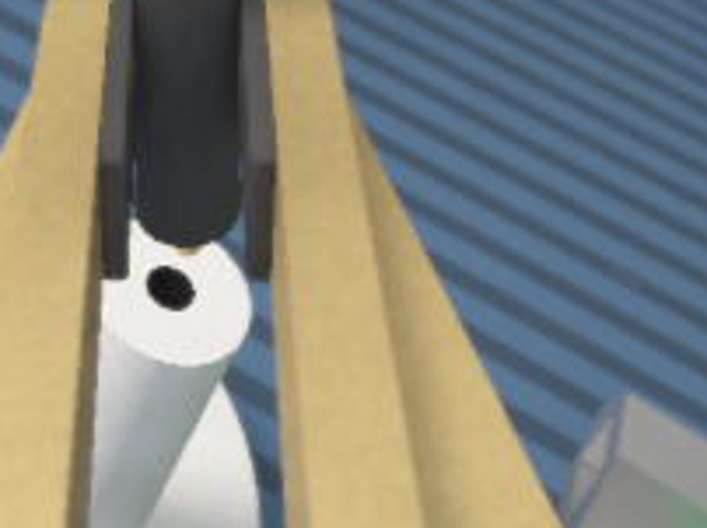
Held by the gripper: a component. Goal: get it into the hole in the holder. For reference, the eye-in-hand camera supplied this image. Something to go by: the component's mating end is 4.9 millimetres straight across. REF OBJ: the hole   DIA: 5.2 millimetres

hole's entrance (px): [170, 288]
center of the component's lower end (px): [187, 247]
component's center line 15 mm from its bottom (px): [187, 118]
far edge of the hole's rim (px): [179, 269]
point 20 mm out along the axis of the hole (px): [237, 145]
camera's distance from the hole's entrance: 14.4 cm
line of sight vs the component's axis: 41 deg
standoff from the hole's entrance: 16 mm
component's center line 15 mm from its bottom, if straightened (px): [245, 125]
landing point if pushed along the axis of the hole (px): [132, 363]
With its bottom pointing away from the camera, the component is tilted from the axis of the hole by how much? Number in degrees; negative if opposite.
+7
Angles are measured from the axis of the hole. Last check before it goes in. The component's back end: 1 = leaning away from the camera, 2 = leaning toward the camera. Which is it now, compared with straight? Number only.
2
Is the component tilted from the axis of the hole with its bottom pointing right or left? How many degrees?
17 deg right
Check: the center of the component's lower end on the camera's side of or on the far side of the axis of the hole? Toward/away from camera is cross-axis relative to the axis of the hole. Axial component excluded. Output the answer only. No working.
camera's side
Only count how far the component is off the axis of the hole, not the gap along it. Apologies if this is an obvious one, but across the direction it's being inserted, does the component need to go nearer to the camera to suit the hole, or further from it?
further
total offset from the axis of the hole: 10 mm
